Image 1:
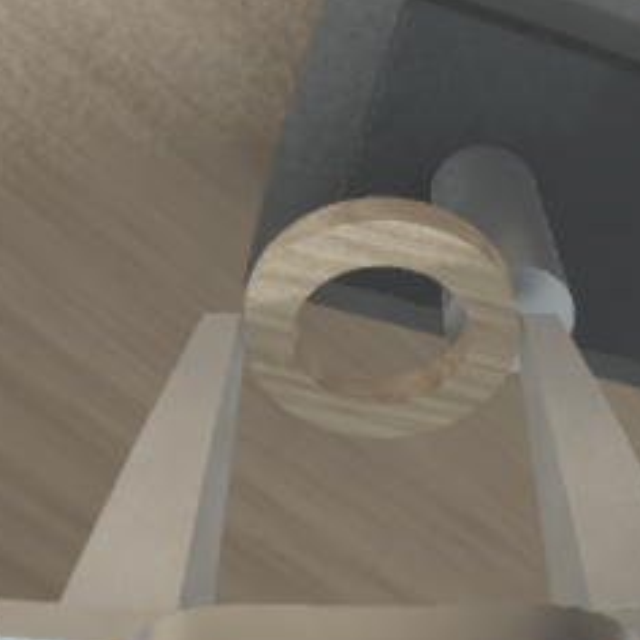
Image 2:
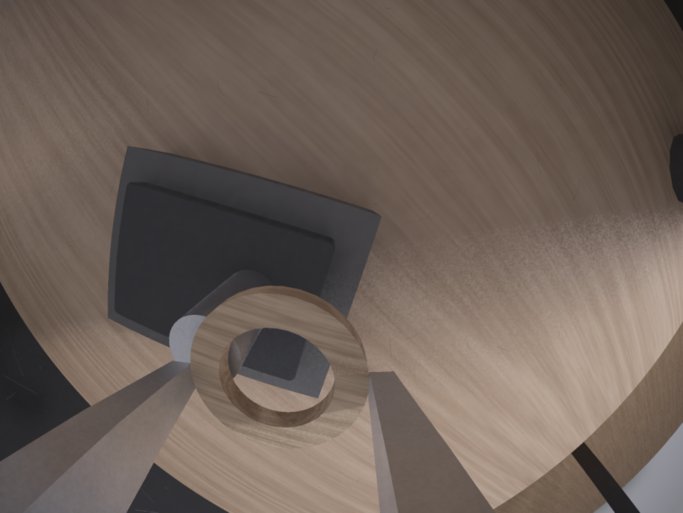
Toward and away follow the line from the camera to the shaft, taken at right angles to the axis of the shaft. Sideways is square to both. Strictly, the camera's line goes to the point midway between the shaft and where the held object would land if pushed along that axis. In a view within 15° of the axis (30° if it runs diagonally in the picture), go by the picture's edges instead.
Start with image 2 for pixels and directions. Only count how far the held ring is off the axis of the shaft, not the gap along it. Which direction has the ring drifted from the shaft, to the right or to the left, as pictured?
It has drifted to the right.
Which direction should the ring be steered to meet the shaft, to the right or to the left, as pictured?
It should be steered to the left.
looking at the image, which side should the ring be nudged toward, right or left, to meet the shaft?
left
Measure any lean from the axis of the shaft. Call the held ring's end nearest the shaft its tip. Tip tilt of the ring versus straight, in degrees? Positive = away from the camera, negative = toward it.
+3°
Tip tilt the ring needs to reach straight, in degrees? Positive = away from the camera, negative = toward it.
-3°
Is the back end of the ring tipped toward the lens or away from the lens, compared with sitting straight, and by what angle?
Toward the lens, 3°
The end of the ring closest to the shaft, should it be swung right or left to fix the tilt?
It should be swung left.
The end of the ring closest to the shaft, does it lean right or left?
It leans right.
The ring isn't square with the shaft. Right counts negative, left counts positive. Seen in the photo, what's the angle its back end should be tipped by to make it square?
-2°
